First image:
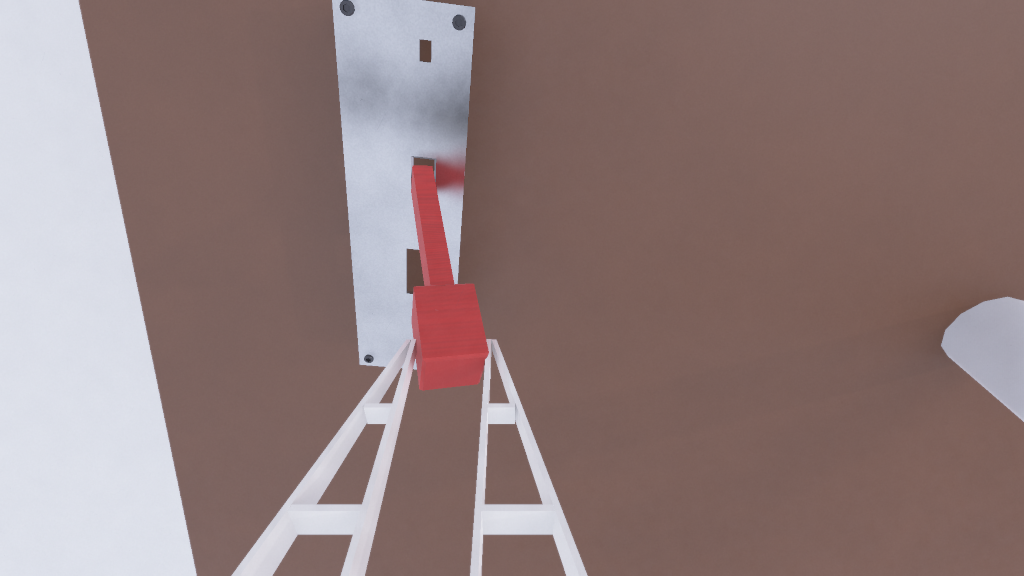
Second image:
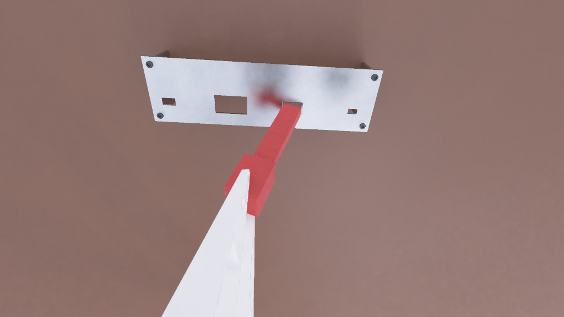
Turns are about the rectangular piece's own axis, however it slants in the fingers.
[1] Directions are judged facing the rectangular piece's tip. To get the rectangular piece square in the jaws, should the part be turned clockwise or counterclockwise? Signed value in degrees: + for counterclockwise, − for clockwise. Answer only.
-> -11
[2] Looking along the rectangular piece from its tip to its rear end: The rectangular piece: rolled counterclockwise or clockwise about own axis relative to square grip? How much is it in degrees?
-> Counterclockwise, 11 degrees
